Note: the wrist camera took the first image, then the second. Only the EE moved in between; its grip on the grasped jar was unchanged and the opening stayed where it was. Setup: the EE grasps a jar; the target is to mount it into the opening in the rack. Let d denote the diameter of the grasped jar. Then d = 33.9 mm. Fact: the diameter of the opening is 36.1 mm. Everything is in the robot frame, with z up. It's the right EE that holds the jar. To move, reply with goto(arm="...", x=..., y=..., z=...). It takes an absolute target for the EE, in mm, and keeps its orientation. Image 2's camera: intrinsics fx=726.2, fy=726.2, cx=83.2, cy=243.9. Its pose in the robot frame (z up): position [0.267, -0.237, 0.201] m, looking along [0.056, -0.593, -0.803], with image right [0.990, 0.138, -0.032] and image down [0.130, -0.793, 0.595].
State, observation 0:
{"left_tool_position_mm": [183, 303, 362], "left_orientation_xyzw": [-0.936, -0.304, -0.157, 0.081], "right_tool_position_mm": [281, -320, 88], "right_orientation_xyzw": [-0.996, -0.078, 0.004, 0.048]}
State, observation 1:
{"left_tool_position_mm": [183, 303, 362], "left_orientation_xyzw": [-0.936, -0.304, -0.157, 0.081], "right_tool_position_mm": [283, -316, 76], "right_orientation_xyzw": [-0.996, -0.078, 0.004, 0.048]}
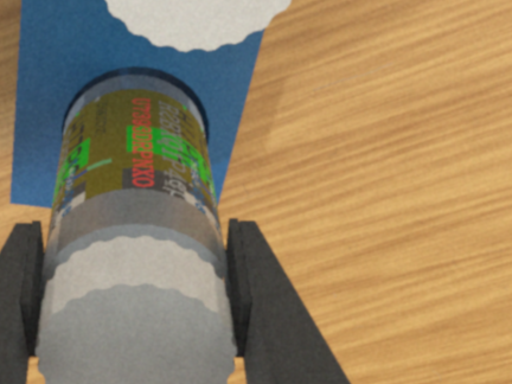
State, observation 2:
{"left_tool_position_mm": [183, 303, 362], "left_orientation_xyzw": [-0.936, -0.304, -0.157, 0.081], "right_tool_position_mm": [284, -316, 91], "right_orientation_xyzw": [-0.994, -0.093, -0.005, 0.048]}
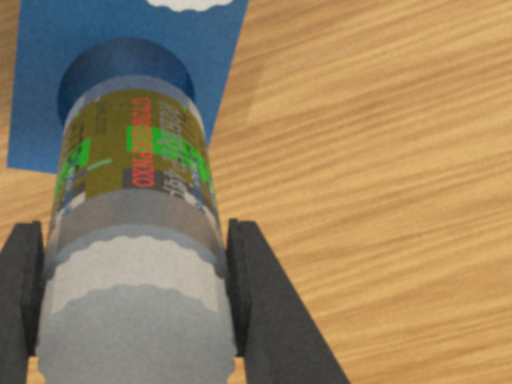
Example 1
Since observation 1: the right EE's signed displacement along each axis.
[1, 0, 15]
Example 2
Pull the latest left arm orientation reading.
[-0.936, -0.304, -0.157, 0.081]
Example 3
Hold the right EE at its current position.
goto(arm="right", x=284, y=-316, z=91)
